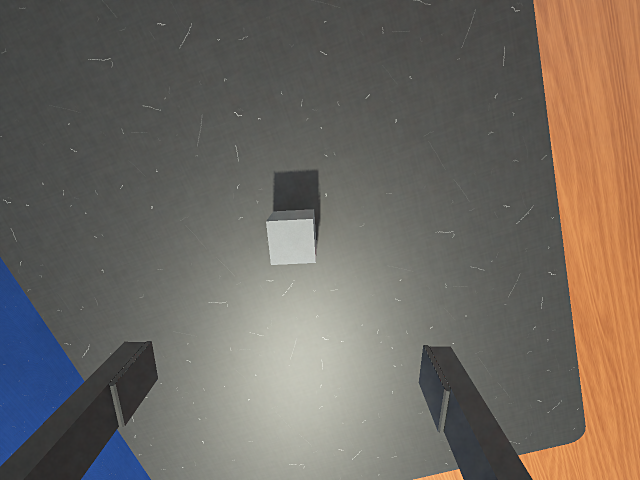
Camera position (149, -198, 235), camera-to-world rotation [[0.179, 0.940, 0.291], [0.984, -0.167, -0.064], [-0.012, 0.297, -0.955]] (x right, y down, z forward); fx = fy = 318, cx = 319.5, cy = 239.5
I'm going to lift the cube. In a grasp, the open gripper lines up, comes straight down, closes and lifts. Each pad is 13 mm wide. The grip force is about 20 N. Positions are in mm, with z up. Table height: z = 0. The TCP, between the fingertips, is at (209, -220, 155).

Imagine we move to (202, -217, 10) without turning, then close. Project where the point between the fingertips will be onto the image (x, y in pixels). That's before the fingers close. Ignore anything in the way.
(310, 220)

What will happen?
It's held firmly, and lifts cleanly.
